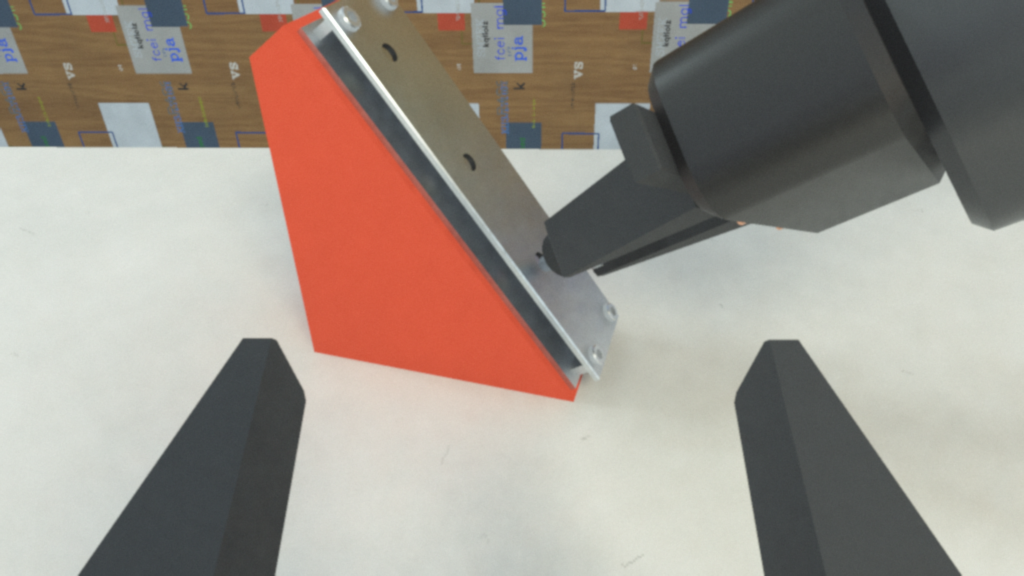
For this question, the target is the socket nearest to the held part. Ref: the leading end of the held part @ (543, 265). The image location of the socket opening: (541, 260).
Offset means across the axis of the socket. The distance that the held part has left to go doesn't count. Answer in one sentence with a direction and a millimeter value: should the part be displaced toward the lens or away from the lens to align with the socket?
It should be displaced 2.4 mm away from the lens.

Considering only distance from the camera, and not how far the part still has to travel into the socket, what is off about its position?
It is too close to the camera

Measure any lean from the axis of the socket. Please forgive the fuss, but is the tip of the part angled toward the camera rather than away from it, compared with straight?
No

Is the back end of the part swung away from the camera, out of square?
No

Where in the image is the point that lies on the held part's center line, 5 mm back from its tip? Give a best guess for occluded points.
(553, 259)

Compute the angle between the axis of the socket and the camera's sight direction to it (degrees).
61

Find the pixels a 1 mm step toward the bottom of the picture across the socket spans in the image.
3.2

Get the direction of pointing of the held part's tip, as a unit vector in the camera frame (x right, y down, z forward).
[-0.54, 0.32, 0.78]

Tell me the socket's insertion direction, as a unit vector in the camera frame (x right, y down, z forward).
[-0.77, 0.36, 0.53]

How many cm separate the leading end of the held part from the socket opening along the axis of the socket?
0.15 cm

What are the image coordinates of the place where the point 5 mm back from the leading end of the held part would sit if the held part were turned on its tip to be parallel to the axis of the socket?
(556, 258)

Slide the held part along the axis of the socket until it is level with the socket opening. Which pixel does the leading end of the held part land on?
(540, 267)
